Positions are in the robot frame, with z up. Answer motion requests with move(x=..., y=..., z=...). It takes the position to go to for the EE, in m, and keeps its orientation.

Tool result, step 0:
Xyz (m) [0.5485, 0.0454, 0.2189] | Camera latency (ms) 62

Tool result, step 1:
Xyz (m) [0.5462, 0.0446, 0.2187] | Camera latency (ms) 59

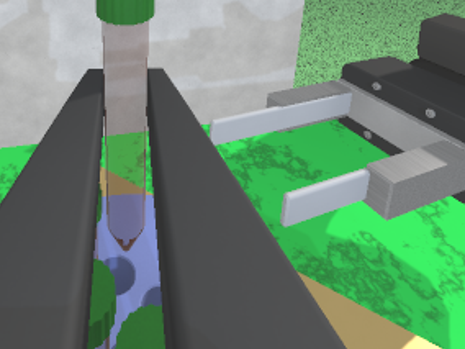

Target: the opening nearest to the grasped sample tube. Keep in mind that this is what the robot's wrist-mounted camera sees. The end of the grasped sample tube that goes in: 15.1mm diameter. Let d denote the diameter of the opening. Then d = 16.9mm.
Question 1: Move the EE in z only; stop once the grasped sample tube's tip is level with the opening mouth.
move(x=0.5462, y=0.0446, z=0.1967)

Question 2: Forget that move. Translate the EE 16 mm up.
move(x=0.5462, y=0.0446, z=0.2347)
